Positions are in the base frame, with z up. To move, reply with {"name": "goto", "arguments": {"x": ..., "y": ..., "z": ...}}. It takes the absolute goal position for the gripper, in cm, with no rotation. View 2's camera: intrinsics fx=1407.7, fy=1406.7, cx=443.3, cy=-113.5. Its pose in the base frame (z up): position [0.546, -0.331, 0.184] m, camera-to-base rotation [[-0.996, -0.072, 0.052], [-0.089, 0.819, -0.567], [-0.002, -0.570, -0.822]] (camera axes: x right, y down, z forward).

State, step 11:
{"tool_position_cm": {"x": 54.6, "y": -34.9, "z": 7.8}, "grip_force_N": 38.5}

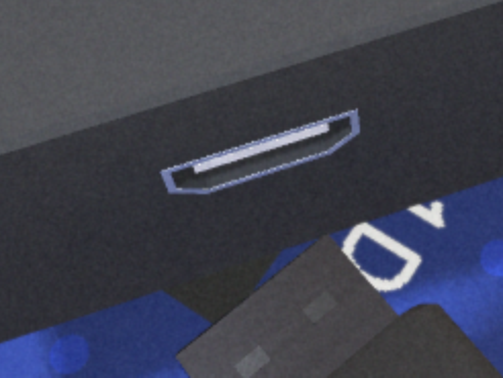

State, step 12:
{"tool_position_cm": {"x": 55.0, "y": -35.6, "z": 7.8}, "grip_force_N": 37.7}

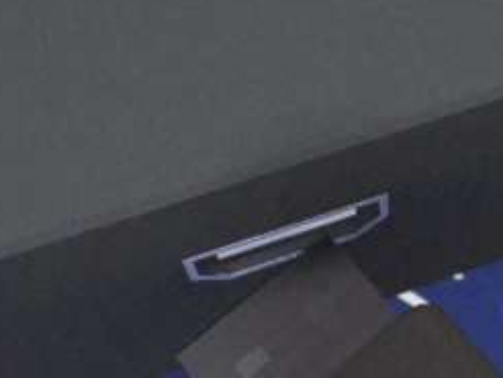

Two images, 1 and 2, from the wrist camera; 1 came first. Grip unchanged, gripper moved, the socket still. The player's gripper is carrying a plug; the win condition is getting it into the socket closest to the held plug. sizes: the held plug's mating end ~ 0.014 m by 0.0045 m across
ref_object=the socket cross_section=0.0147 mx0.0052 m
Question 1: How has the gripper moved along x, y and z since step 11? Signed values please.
{"x": 0.4, "y": -0.7, "z": 0.0}
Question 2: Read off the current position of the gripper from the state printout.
{"x": 55.0, "y": -35.6, "z": 7.8}
